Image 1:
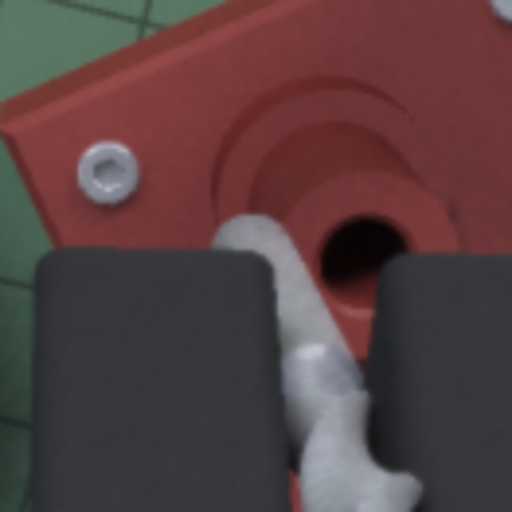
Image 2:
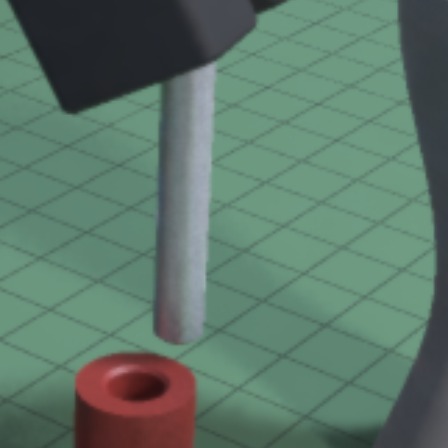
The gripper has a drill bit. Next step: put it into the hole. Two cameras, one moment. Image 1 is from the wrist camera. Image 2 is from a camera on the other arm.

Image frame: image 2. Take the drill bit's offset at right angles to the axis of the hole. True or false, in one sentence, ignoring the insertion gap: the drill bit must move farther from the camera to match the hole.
False, it must not move farther from the camera.

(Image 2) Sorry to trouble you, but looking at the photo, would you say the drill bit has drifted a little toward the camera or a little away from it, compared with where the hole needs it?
away

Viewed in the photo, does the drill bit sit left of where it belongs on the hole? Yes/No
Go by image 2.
No

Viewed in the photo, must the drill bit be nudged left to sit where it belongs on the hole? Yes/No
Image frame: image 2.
Yes
